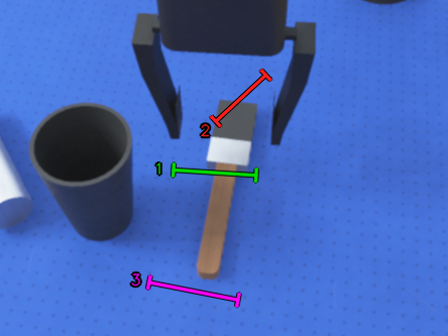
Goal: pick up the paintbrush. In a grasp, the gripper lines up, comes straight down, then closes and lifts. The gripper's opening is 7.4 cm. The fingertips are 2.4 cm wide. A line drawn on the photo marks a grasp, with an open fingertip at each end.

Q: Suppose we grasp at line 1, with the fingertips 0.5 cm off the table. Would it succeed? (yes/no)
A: yes
